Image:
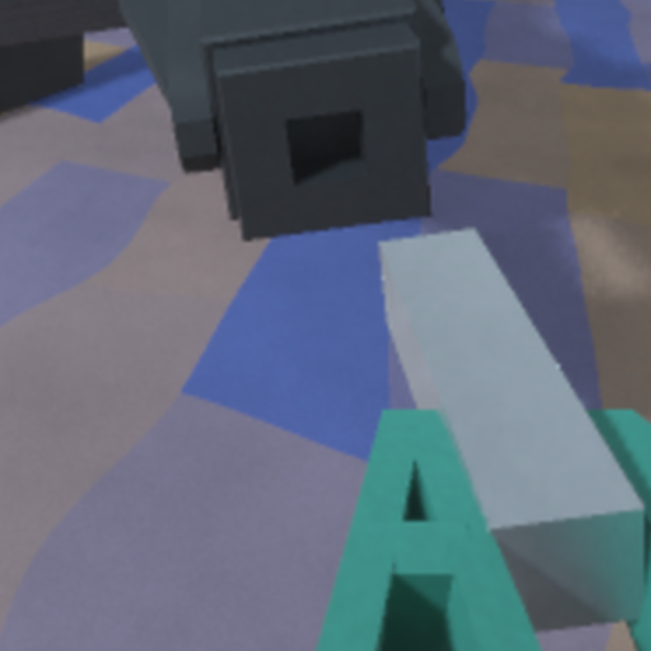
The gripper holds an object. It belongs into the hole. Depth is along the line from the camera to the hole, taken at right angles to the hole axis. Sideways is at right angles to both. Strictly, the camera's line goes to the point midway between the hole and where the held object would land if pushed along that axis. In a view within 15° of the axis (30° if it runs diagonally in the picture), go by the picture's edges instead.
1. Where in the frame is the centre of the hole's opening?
(327, 148)
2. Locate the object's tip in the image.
(429, 275)
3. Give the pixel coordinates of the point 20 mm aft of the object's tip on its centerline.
(534, 500)
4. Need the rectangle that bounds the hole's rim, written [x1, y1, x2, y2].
[284, 109, 369, 186]
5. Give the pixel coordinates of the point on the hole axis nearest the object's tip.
(375, 310)
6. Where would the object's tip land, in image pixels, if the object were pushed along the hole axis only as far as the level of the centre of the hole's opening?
(366, 121)
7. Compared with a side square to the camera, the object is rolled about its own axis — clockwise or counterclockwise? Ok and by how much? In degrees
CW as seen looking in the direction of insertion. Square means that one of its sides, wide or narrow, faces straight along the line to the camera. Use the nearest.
clockwise, 17 deg
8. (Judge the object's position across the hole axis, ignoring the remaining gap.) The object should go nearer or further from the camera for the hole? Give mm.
Further, 1.8 mm.
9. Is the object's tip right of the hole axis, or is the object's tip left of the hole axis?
right
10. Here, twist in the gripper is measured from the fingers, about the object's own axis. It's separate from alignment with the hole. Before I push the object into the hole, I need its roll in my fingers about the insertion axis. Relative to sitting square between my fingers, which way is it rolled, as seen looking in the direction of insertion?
Counterclockwise
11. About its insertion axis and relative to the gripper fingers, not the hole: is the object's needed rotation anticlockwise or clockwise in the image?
clockwise
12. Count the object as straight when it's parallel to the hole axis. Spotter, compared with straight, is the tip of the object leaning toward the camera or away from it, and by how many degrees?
Away from the camera, 2°
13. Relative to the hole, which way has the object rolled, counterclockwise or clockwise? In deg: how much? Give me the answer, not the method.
0 deg
